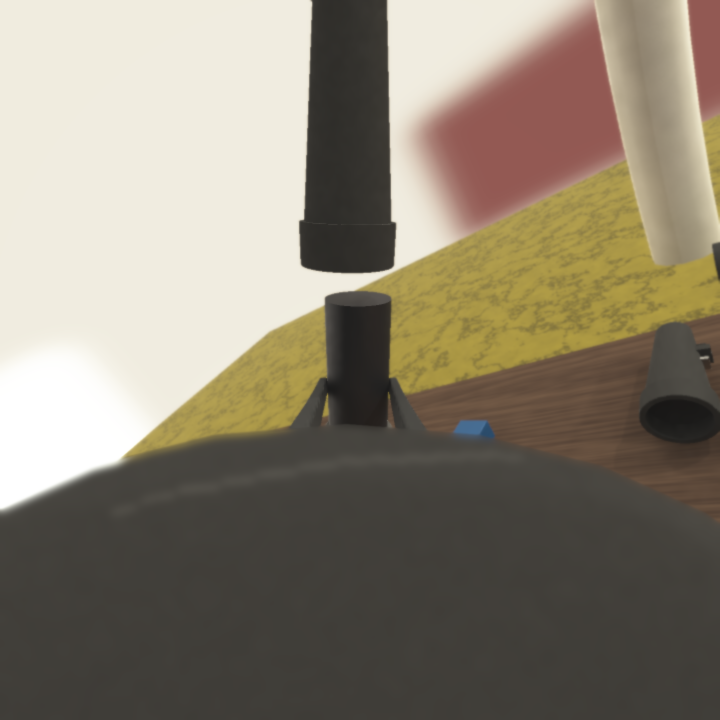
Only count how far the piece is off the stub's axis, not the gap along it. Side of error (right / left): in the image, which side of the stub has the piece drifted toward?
Left

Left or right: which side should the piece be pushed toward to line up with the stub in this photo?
right

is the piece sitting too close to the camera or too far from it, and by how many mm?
too close to the camera, 3.3 mm
